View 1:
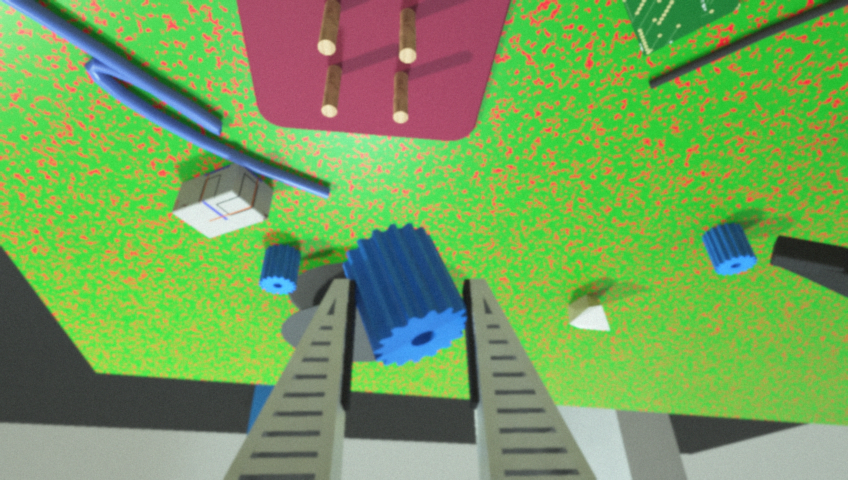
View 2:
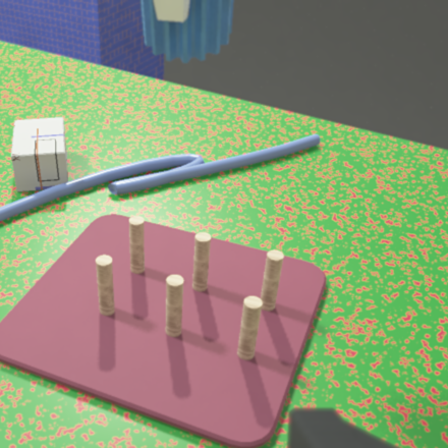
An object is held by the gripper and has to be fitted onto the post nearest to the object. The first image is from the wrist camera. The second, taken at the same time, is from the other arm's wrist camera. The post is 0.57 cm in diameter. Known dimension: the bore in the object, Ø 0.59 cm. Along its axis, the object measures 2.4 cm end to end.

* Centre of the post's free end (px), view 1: (407, 55)
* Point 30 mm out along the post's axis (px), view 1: (407, 116)
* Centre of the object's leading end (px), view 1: (387, 254)
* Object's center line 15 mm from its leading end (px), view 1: (409, 304)
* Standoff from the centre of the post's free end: 79 mm

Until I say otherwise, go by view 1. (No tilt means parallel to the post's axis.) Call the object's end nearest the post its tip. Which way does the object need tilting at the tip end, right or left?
Right

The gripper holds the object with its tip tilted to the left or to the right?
The tip is tilted to the left.

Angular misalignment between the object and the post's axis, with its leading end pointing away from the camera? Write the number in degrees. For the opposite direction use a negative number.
4
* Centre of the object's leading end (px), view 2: (187, 32)

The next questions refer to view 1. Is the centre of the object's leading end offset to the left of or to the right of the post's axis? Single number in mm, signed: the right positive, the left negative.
-5
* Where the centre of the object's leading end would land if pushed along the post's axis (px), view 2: (178, 271)
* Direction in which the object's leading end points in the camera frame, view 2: [0.08, 0.50, 0.86]
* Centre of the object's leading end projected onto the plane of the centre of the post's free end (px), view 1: (393, 56)
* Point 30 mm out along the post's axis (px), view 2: (177, 204)
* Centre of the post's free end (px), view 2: (175, 280)
